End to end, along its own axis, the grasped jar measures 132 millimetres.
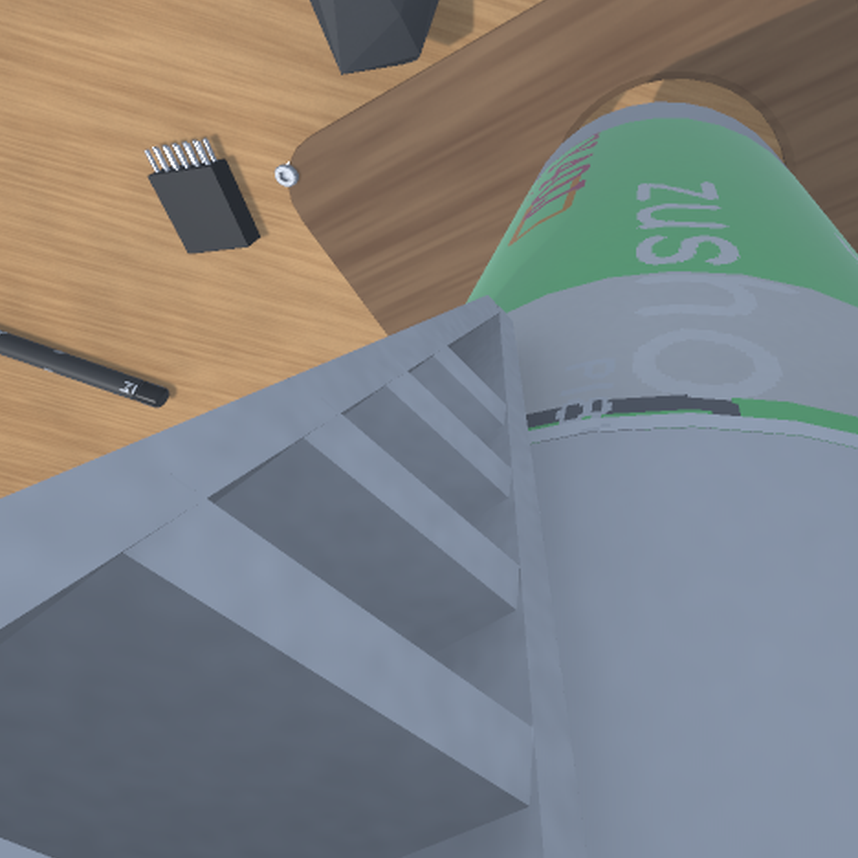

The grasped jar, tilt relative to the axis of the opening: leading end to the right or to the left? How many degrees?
right, 2°

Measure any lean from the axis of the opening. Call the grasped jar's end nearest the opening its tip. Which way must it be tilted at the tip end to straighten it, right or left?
left

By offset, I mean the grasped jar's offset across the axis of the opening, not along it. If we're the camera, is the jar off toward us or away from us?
toward us

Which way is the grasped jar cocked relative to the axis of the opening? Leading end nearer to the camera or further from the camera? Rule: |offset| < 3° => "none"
none

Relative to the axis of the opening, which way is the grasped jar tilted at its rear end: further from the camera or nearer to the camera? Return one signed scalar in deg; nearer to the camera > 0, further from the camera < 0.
2
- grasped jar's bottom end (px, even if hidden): (655, 241)
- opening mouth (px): (668, 203)
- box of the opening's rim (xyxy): [554, 80, 788, 303]
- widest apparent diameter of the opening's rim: 238 px
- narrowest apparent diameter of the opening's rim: 218 px
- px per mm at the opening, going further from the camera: 3.6
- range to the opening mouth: 15.9 cm
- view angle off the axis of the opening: 21°
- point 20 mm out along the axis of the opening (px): (675, 232)
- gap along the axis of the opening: 32.1 mm
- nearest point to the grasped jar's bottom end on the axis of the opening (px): (680, 254)
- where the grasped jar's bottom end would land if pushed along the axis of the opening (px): (648, 192)
